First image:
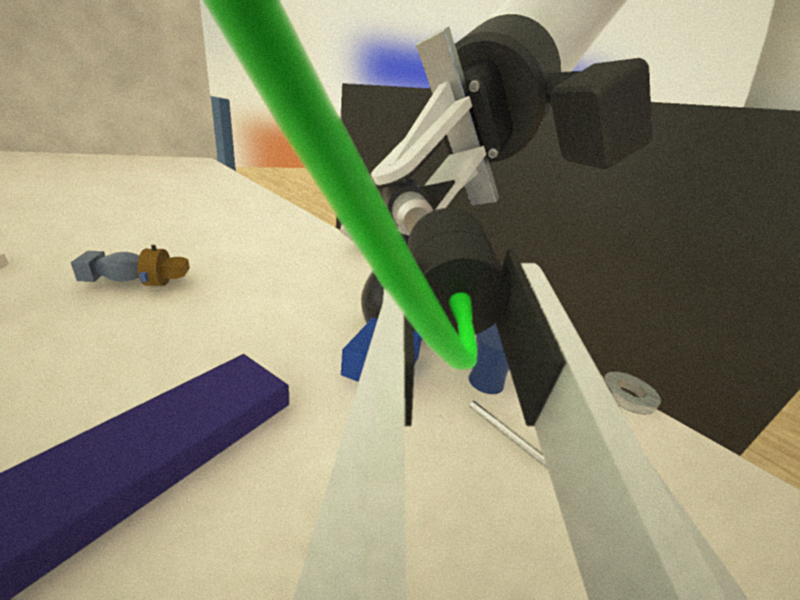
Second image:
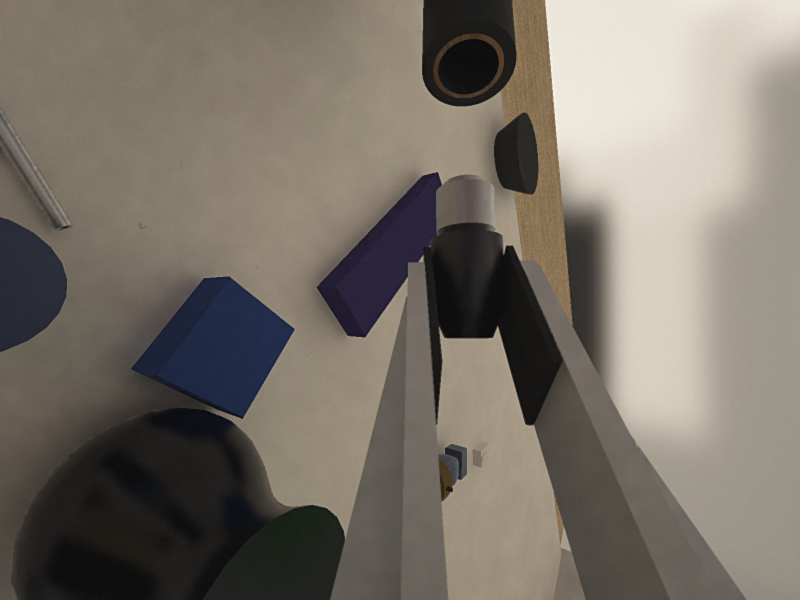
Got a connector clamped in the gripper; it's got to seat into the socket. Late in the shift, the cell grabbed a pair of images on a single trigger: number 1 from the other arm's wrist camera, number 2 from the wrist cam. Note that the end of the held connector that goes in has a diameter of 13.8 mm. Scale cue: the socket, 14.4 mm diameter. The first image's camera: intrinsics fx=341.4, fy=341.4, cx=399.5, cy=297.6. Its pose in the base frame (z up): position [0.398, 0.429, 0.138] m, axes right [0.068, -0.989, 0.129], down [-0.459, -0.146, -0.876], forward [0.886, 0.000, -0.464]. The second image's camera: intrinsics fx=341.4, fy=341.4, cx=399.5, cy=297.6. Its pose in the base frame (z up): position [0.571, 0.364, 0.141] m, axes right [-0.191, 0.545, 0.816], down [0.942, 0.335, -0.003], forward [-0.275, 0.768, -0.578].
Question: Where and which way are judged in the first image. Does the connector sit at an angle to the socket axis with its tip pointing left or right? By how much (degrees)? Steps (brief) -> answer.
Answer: Tip at [416, 220]
30 mm back along its center line: [401, 196]
If it were straight, that would be at [413, 192]
The difference has a component of 13.2 px left
At about 2.33 px/mm, that's 13.2 / 2.33 = 5.7 mm
Its tail end leans asin(5.7 / 30) = 11° that way, so its tip points right
Final answer: 11° right
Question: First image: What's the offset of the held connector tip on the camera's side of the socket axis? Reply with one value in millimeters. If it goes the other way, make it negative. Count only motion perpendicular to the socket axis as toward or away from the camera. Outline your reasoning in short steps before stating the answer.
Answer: The first image: tip at [416, 220], socket at [446, 244]
The second image: tip at [464, 183], socket at [468, 68]
Let g be the gap along the axis, d the offset away from the first image's camera, and s the offset to the right in the first image
s ≈ -7.9 mm
In the first image it looks 11.1 mm out along the axis: 0.46 g - 0.88 d - 0.07 s = 11.1
In the second image it looks 23.1 mm out along the axis: 0.65 g + 0.03 d - 0.76 s = 23.1
Solving: g = 26.2 mm, d = 1.7 mm
Final answer: -1.7
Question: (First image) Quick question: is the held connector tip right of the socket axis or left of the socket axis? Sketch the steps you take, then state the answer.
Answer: Tip at [416, 220], socket at [446, 244]
Gap along the axis ≈ 26.3 mm
Pushed straight in, it lands at [420, 255]
Its miss has a component of 27.3 px left
Scale that way ≈ 3.45 px/mm
Offset = 27.3 / 3.45 = 7.9 mm
Final answer: Left
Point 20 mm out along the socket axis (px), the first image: [439, 217]
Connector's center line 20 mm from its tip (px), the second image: [466, 265]
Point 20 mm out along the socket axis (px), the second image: [469, 137]
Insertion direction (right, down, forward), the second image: [0.03, -0.96, 0.28]
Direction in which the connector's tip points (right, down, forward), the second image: [0.00, -1.00, 0.10]
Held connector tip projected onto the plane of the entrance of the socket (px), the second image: [462, 97]
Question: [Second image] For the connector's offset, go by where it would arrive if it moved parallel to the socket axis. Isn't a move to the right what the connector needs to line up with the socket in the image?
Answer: Yes
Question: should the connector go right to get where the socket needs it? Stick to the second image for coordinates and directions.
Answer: yes
